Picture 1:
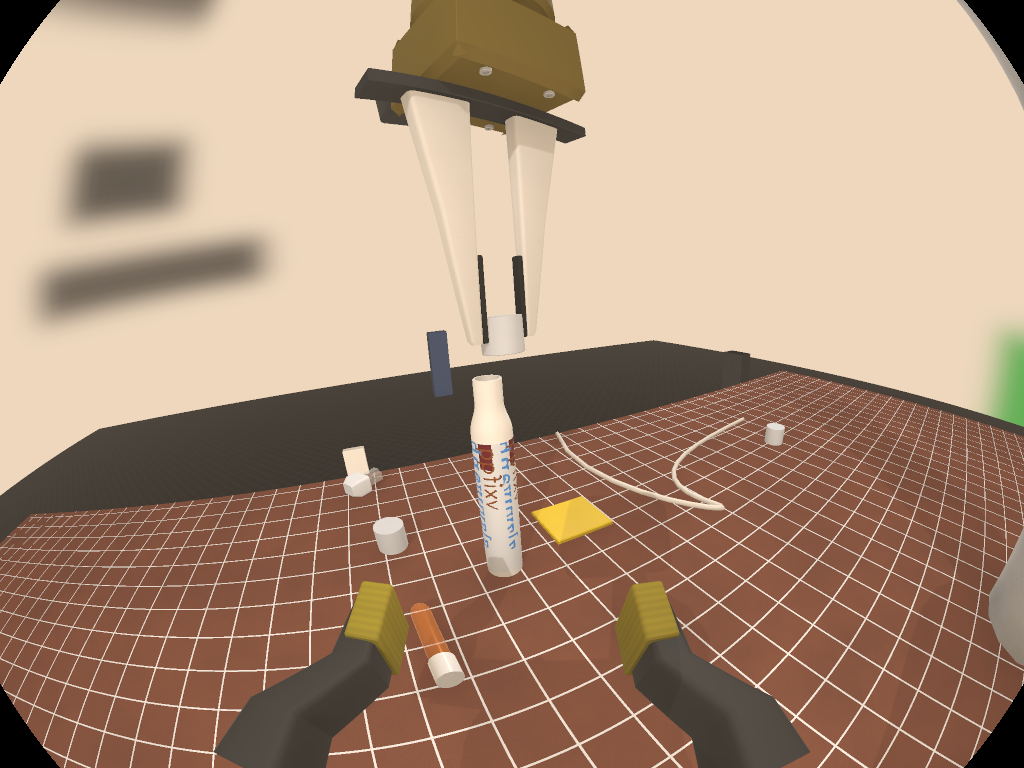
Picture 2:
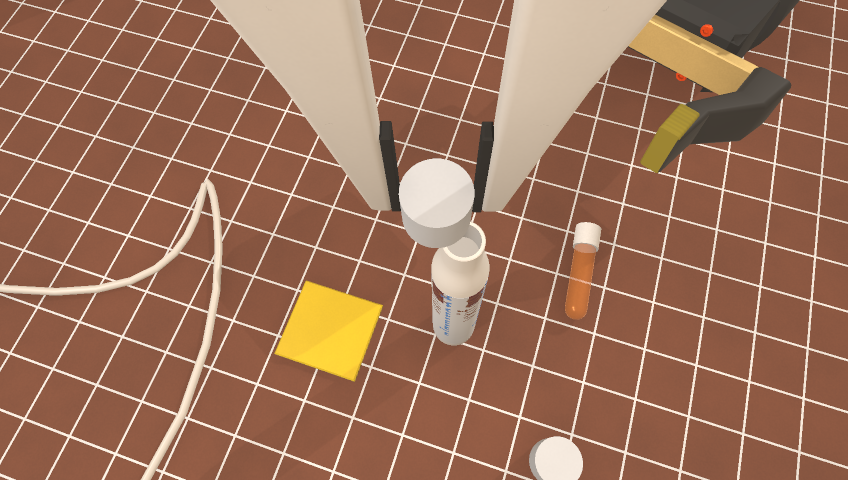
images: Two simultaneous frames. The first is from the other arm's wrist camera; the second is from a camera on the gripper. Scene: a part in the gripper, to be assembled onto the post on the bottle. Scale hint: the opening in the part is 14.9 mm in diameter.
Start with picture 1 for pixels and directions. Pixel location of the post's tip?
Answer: [486, 378]
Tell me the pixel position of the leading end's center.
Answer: [503, 352]
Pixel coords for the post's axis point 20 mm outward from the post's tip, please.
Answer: [483, 332]
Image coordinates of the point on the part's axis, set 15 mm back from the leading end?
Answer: [500, 318]
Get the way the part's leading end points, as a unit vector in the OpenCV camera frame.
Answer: [0.10, 0.97, 0.21]
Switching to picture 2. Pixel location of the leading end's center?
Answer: [436, 216]
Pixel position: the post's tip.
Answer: [463, 240]
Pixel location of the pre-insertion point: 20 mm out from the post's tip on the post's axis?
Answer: [467, 211]
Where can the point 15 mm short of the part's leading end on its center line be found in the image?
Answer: [436, 193]
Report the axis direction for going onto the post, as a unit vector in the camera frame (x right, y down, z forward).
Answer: [0.02, 0.37, 0.93]
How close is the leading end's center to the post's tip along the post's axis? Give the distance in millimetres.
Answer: 10 mm
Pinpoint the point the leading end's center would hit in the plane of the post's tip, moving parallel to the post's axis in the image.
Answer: [436, 230]
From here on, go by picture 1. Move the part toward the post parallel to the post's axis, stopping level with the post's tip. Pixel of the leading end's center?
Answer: [505, 375]
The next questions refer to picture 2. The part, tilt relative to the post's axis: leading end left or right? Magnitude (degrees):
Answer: 0°
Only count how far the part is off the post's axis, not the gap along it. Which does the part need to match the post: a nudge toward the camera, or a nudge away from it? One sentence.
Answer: It needs a nudge toward the camera.
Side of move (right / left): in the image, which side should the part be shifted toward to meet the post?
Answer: Right
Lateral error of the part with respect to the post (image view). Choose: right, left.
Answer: Left
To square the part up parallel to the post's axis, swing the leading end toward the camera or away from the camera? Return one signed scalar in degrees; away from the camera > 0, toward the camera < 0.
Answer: -3
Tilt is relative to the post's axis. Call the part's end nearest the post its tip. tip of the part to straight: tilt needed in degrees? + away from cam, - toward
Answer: -3°
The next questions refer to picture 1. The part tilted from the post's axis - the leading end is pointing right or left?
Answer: right
